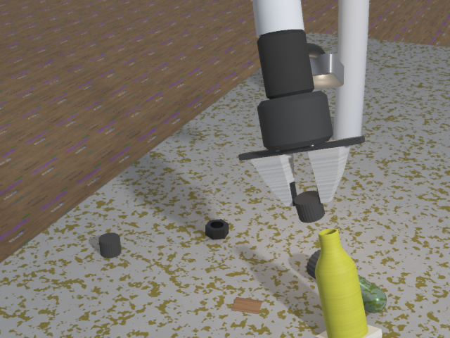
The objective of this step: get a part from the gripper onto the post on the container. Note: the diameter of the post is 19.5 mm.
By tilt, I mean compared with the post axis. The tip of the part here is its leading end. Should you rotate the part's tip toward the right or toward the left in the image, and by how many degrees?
Toward the left, 4.4°
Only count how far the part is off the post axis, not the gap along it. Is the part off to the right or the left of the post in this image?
The left
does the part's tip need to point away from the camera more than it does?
no
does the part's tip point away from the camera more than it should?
yes
